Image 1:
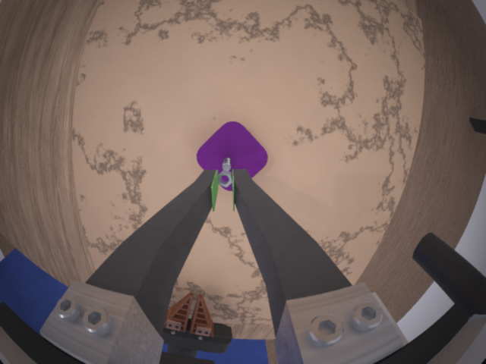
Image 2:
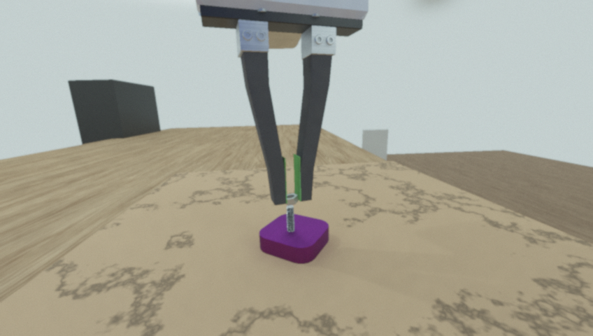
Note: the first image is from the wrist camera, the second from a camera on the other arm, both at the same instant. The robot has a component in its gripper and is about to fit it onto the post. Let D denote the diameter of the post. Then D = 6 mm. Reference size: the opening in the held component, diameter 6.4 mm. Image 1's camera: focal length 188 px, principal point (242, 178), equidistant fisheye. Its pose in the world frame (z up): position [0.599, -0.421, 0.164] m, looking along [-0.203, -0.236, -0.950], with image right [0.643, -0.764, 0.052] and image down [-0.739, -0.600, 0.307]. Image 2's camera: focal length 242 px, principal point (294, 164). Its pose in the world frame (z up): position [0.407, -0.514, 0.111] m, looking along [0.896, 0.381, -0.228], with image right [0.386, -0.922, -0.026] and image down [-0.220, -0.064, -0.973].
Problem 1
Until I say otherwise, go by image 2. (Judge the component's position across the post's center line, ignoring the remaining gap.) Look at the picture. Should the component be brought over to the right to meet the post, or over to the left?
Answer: left
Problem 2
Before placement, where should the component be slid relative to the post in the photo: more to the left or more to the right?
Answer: It should be slid more to the left.
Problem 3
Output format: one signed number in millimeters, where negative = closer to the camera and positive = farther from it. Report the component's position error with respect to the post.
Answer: -5
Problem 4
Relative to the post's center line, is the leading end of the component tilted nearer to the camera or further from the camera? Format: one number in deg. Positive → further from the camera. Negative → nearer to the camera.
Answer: +3.0
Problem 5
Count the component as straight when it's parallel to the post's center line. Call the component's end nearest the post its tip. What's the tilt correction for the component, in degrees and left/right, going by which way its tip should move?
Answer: 9.4° left
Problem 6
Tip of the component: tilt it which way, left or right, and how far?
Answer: 9.4° to the left
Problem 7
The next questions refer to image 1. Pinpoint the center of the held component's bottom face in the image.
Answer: (226, 177)
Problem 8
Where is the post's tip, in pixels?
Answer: (226, 167)
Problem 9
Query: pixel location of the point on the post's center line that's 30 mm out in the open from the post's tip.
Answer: (224, 180)
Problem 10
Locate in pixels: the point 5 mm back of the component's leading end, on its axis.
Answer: (224, 179)
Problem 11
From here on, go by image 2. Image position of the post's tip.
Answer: (290, 206)
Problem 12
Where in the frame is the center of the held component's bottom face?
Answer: (291, 202)
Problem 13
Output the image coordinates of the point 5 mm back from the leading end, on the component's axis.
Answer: (290, 196)
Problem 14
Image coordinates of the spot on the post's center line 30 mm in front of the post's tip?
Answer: (288, 169)
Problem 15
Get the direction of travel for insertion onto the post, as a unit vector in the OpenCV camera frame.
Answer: [0.03, 0.97, 0.23]
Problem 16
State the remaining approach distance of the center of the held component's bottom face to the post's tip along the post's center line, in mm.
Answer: 6 mm
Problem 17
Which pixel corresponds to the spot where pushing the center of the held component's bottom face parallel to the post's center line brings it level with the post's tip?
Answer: (291, 209)
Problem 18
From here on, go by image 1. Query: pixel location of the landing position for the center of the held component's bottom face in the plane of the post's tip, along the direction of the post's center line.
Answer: (226, 175)
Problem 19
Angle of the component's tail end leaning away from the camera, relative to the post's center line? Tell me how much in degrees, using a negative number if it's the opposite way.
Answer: +1.6
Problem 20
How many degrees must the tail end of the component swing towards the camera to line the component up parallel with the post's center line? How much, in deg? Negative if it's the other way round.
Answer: +1.6
